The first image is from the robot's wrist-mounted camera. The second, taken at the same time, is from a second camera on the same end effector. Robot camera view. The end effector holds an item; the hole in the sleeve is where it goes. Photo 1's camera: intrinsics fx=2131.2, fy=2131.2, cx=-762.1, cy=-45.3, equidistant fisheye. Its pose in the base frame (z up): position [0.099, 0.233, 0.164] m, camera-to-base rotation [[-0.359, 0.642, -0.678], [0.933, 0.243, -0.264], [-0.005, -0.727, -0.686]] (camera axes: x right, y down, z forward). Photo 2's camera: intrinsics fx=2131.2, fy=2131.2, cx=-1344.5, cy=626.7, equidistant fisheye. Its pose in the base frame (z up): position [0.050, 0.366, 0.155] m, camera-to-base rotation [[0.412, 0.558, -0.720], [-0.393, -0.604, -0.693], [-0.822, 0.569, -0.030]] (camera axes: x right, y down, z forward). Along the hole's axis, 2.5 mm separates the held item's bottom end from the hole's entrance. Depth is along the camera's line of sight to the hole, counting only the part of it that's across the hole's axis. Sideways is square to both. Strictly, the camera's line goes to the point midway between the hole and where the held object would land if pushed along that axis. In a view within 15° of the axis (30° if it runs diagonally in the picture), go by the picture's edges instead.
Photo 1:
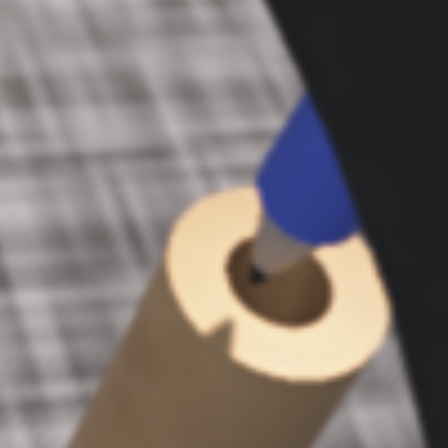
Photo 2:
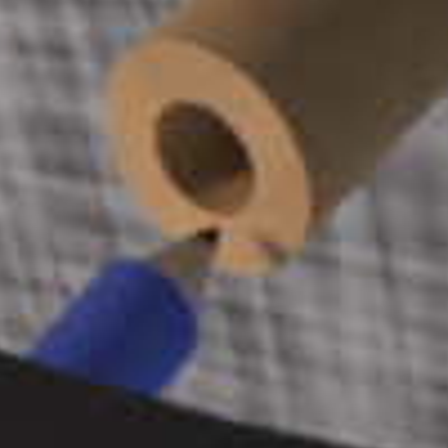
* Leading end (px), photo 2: (215, 230)
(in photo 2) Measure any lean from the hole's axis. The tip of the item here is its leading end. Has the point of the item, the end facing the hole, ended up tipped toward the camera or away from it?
Away from it
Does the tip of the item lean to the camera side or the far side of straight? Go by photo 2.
It leans to the far side, by 5°.
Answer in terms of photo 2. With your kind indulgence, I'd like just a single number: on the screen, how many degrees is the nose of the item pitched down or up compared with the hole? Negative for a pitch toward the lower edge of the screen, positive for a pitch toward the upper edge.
+4°
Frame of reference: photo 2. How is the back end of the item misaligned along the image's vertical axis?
Tilted down
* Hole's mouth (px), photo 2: (204, 159)
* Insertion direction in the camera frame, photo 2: [0.82, -0.57, 0.03]
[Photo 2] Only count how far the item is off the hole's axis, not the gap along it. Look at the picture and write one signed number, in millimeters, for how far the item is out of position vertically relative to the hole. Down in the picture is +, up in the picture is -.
+3.8 mm
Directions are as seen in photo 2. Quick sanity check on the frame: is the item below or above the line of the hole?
Below
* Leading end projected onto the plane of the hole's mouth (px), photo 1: (242, 302)
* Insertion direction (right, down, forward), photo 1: [0.00, 0.73, 0.69]
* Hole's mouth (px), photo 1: (279, 280)
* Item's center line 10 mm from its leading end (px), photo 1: (310, 197)
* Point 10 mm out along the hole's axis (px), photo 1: (329, 187)
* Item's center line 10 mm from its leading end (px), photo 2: (146, 313)
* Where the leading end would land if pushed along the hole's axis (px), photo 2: (234, 211)
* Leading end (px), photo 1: (254, 280)
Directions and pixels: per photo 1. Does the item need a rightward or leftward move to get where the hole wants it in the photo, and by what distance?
Rightward, 1.6 mm
